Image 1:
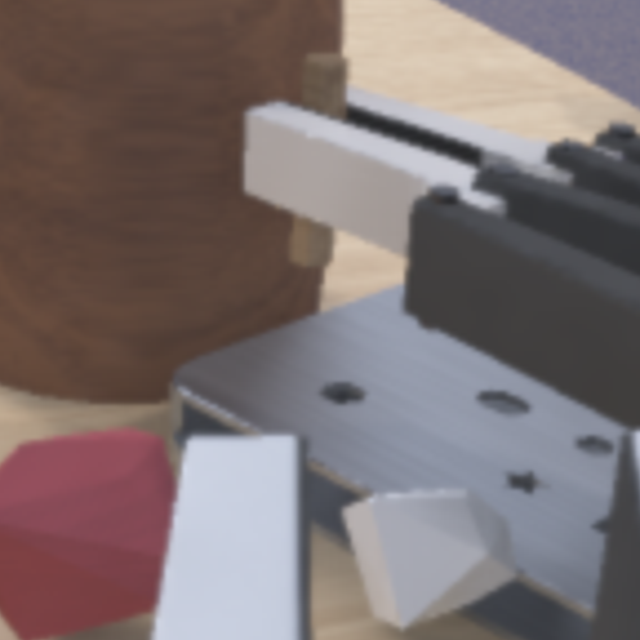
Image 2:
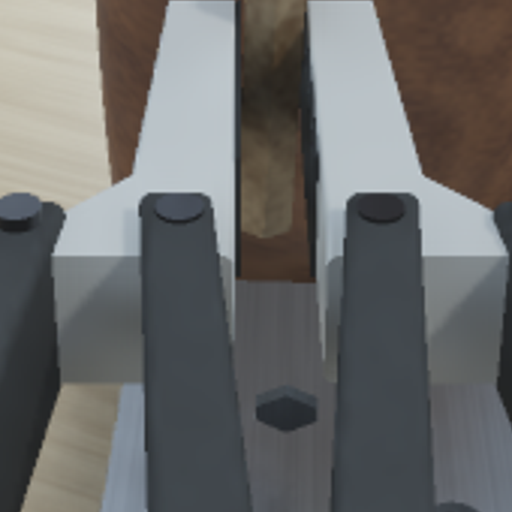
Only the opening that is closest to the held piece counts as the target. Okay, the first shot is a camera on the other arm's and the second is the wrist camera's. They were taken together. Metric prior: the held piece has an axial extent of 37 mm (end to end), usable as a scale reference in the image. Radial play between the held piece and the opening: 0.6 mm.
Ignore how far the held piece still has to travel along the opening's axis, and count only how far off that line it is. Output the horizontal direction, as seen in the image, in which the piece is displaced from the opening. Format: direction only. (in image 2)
left

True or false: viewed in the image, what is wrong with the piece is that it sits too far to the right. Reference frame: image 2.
False

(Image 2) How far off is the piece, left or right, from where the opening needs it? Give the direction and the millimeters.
3.6 mm left

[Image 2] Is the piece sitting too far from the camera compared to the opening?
Yes

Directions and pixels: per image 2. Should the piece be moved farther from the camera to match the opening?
No

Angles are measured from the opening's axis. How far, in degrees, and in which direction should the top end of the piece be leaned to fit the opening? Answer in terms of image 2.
2° to the left
